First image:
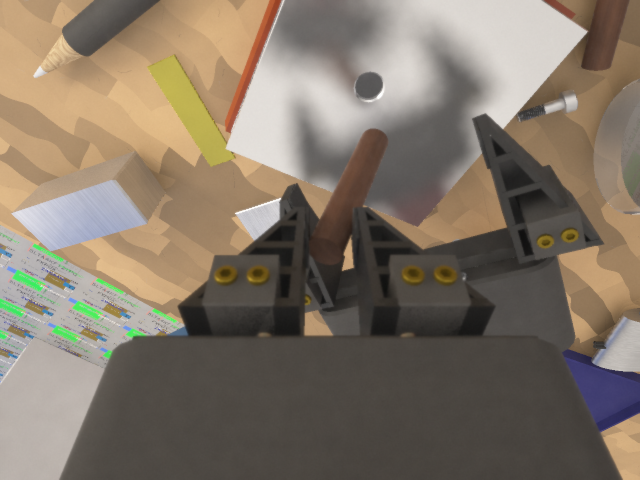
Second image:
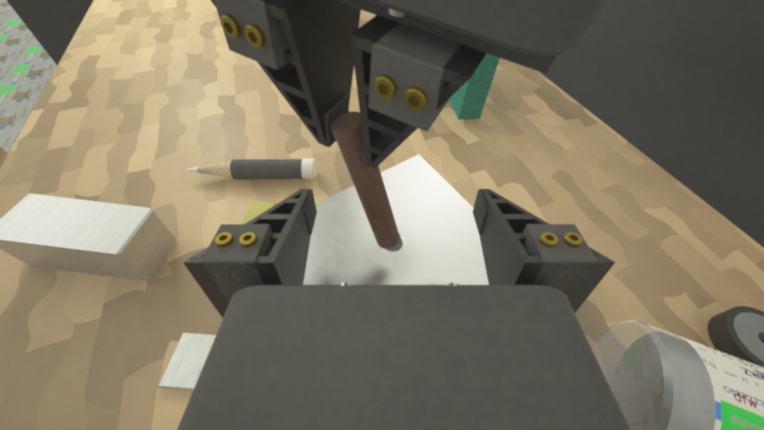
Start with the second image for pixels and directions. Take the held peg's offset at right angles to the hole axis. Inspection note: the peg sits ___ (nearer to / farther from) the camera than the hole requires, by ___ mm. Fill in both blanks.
Nearer to, 14.1 mm
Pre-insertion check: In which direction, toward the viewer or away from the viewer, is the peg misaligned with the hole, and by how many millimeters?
Toward the viewer, 14.1 mm
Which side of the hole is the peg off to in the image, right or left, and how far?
Left, 2.7 mm
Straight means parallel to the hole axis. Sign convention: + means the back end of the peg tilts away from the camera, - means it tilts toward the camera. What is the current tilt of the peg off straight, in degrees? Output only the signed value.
+3
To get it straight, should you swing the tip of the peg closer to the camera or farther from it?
farther
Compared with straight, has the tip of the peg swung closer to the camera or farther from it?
closer
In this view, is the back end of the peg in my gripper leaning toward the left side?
Yes
